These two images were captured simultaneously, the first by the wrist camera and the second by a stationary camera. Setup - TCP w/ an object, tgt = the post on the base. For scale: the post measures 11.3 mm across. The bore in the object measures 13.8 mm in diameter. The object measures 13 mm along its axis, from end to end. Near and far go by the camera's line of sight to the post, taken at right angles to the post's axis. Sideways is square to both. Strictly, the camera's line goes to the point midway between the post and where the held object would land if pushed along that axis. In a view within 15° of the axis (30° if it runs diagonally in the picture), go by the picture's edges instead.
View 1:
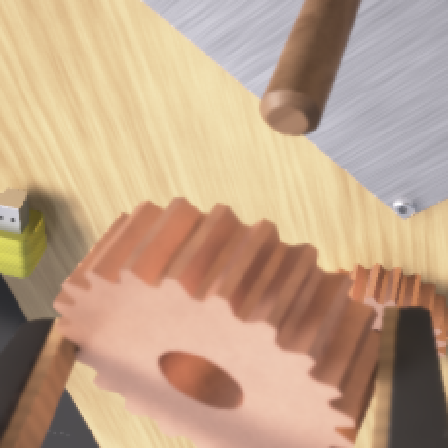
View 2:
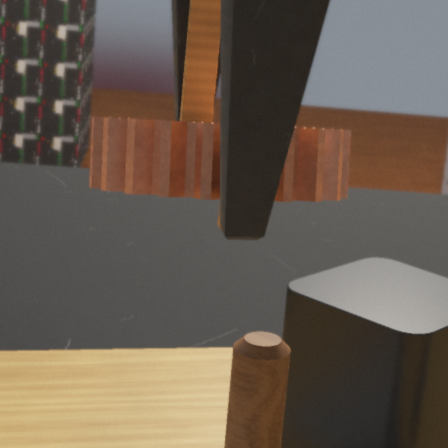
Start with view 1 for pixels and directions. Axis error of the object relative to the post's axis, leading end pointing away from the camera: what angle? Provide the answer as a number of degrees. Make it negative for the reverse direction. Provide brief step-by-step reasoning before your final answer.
Leading end at (245, 305)
10 mm back along its center line: (210, 364)
If it were straight, that would be at (223, 366)
The difference has a component of 2.8 px away from the camera
At about 3.7 px/mm, that's 2.8 / 3.7 = 0.8 mm
Its tail end leans asin(0.8 / 10) = 5° that way, so its leading end points toward the camera
Final answer: -5

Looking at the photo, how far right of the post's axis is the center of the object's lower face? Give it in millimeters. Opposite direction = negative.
4.0

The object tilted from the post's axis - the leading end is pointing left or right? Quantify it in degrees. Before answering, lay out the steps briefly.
Leading end at (245, 305)
10 mm back along its center line: (210, 364)
If it were straight, that would be at (223, 366)
The difference has a component of 13.2 px left
At about 6.99 px/mm, that's 13.2 / 6.99 = 1.9 mm
Its tail end leans asin(1.9 / 10) = 11° that way, so its leading end points right
Final answer: Right, 11°

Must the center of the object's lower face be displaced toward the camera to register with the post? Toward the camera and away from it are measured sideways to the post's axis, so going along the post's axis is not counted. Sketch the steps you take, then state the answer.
View 1: leading end at (245, 305), post at (287, 121)
View 2: leading end at (219, 191), post at (262, 338)
Let g be the gap along the axis, d the offset away from view 1's camera, and s the offset to the right in view 1
s ≈ 4.0 mm
In view 1 it looks 28.4 mm out along the axis: 0.73 g + 0.68 d - 0.01 s = 28.4
In view 2 it looks -10.6 mm across the axis (right is positive): -0.99 d - 0.15 s = -10.6
Solving: g = 29.5 mm, d = 10.1 mm
Final answer: Yes
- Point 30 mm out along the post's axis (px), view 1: (232, 264)
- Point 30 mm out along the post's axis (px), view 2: (277, 190)
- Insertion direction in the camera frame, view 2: [-0.11, 0.96, 0.26]
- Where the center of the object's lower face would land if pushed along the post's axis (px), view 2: (207, 338)
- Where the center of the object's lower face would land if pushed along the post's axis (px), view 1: (295, 164)

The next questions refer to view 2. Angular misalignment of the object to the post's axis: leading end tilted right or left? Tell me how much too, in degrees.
Right, 2°

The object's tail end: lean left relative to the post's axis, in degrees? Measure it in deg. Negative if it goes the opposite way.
2
